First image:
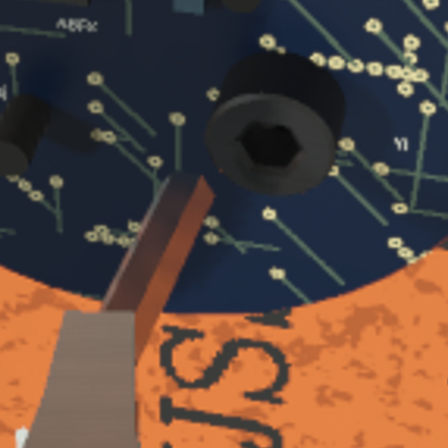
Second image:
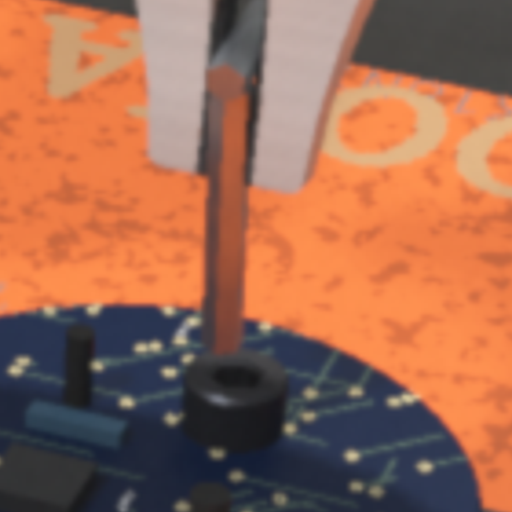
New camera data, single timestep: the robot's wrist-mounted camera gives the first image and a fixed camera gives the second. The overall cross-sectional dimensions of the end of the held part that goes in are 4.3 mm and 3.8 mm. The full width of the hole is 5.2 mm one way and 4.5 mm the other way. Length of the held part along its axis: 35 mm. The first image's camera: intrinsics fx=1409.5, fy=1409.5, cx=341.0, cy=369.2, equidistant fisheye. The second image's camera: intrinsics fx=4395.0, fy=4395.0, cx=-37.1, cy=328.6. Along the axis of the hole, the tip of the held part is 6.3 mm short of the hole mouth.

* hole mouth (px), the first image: (269, 149)
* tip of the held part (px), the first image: (189, 188)
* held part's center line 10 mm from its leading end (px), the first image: (146, 275)
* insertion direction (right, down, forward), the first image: [0.15, -0.74, 0.66]
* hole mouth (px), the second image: (236, 373)
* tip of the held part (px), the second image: (221, 344)
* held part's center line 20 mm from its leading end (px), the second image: (228, 180)
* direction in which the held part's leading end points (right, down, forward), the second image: [0.00, 0.80, 0.60]
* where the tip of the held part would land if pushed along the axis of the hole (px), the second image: (217, 397)
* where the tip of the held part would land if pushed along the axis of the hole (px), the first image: (206, 137)

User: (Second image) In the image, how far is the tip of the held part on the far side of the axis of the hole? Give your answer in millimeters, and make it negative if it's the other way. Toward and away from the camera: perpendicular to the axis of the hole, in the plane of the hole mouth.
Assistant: -4.9

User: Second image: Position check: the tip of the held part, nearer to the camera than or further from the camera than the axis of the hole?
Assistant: nearer

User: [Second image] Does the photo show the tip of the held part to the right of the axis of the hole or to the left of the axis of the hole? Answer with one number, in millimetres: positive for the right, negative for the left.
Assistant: -1.7

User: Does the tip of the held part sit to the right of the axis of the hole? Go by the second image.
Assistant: no

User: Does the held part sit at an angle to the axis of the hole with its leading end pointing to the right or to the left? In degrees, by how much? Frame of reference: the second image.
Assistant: 1 deg right

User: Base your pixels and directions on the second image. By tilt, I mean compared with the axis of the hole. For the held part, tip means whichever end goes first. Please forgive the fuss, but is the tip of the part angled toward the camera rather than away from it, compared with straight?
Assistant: No

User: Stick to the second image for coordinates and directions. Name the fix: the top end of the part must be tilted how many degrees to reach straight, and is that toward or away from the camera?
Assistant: 5 degrees away from the camera
